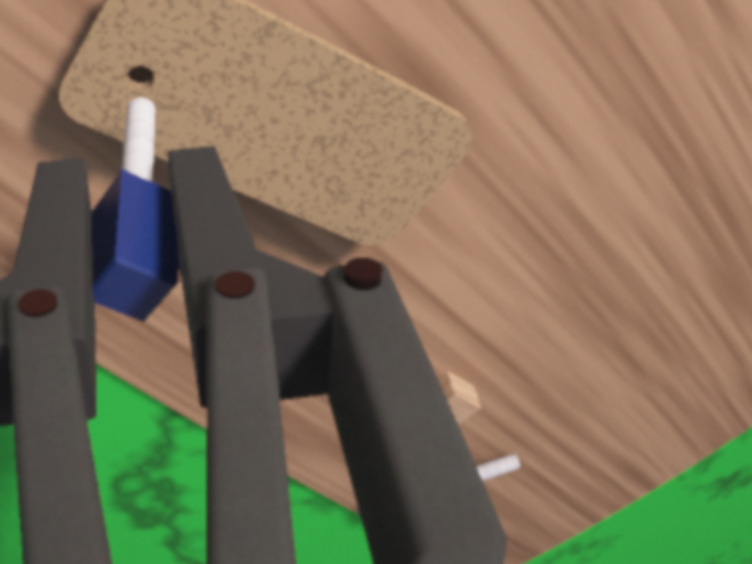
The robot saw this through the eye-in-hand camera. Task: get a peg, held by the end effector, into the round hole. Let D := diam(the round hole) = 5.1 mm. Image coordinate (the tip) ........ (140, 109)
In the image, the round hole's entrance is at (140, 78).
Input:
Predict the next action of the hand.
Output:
Tilt the peg's back end 4° to the near side, pivoting on its tip. Shift the peg 1.3 mm to the near side. Then slide it straight in.
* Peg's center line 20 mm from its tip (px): (136, 186)
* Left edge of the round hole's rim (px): (126, 77)
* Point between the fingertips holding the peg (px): (129, 191)
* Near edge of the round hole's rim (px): (140, 65)
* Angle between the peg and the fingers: 10°
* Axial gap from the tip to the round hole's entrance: 8.7 mm
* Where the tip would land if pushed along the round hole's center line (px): (141, 84)
